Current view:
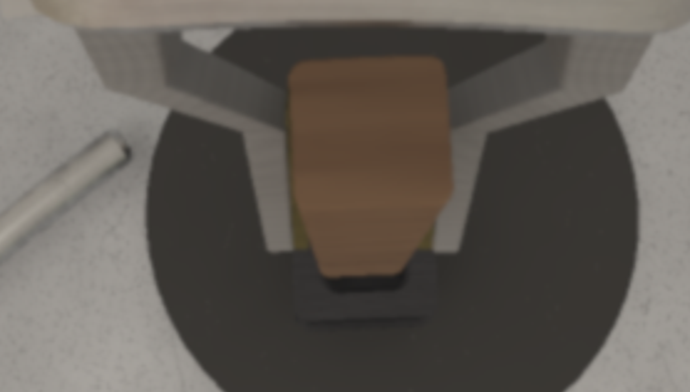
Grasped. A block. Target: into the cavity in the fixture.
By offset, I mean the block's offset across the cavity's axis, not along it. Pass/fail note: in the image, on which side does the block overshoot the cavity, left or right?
Left

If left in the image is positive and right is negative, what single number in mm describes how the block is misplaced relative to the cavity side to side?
+1.7 mm

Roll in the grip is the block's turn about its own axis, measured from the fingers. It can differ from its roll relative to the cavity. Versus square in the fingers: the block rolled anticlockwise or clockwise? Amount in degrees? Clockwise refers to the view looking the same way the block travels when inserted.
Anticlockwise, 2.8°

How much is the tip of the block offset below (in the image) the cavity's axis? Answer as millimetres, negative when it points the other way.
3.2

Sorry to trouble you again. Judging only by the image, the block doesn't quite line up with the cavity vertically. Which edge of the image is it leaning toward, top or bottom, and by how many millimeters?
Bottom, 3.2 mm
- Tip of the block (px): [360, 233]
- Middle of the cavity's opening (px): [364, 247]
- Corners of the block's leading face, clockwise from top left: [316, 194], [399, 191], [404, 273], [320, 277]
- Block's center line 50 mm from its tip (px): [365, 186]
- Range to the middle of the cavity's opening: 22.0 cm

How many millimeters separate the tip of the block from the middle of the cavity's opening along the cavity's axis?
Can't tell exactly when looking along the axis: probably 35 to 58 mm. A side view would help.
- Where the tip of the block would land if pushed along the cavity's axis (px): [357, 259]
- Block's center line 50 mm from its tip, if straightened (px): [364, 186]
